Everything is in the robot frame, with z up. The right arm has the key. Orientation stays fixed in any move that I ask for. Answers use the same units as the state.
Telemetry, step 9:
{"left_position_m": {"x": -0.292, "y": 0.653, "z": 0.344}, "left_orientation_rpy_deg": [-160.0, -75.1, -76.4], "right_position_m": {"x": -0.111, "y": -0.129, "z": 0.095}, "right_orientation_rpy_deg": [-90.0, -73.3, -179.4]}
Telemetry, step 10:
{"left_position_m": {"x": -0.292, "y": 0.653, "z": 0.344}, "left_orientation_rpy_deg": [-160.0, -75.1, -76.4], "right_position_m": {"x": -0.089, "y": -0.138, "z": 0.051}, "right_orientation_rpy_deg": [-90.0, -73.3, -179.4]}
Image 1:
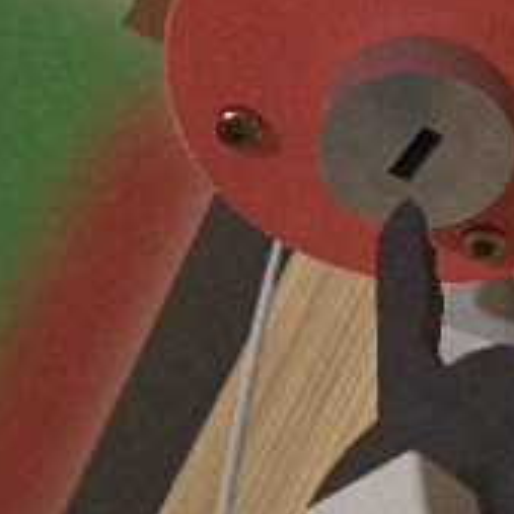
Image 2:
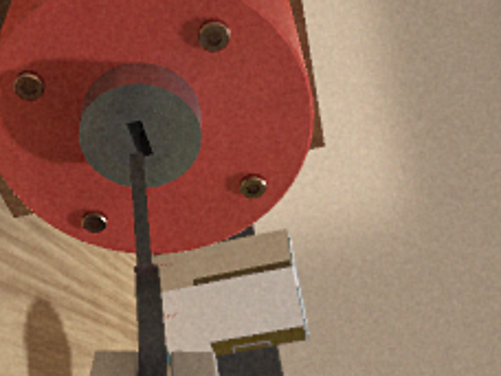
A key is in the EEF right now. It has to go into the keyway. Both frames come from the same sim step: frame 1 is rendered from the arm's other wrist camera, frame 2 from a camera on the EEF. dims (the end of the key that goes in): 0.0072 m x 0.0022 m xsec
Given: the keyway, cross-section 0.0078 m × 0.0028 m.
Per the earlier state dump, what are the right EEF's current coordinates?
{"x": -0.089, "y": -0.138, "z": 0.051}

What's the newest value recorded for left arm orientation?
[-160.0, -75.1, -76.4]

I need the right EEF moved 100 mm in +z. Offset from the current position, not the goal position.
{"x": 0.000, "y": 0.000, "z": 0.100}
